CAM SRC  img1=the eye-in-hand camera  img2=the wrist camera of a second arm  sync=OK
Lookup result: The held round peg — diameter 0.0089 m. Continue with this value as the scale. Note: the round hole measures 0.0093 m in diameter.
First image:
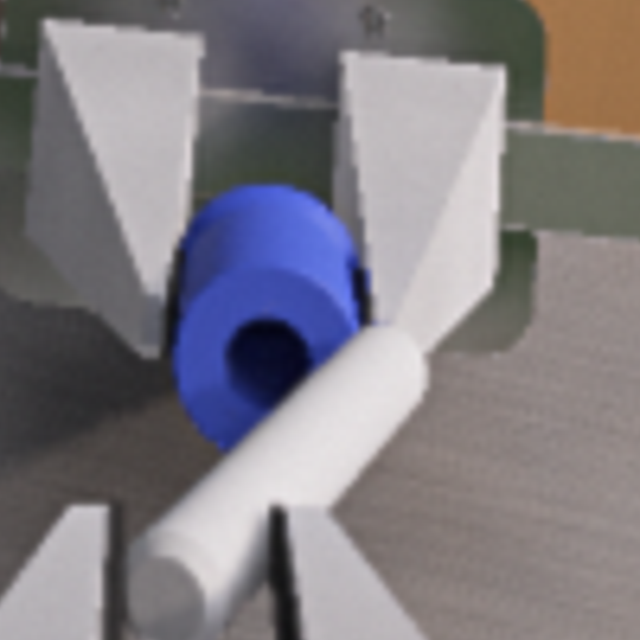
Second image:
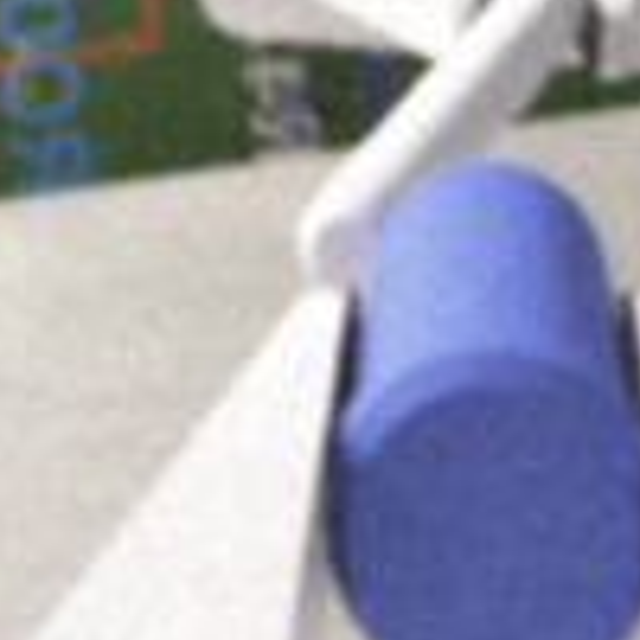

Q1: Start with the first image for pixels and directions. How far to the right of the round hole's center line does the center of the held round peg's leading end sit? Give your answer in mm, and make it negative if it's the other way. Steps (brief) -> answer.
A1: Leading end at (387, 367), round hole at (267, 362)
Gap along the axis ≈ 2.1 mm
Pushed straight in, it lands at (385, 362)
Its miss has a component of 118.0 px to the right
Scale that way ≈ 9.54 px/mm
Offset = 118.0 / 9.54 = 12.4 mm
Final answer: 12.4

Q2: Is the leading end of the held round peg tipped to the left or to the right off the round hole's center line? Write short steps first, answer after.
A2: Leading end at (387, 367)
50 mm back along its center line: (247, 515)
If it were straight, that would be at (422, 533)
The difference has a component of 174.8 px to the left
At about 12.17 px/mm, that's 174.8 / 12.17 = 14.4 mm
Its tail end leans asin(14.4 / 50) = 17° that way, so its leading end points to the right
Final answer: Right
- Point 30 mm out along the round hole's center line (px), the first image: (269, 450)
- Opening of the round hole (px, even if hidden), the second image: (489, 282)
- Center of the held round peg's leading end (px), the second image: (344, 253)
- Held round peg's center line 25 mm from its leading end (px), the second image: (432, 146)
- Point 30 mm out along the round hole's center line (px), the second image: (486, 139)
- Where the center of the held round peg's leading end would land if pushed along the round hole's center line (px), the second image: (342, 265)

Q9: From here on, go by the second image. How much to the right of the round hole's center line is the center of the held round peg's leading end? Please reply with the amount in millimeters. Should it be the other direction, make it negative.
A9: -12.4

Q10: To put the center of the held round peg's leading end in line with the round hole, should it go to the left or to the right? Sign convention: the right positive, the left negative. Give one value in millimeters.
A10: 12.4
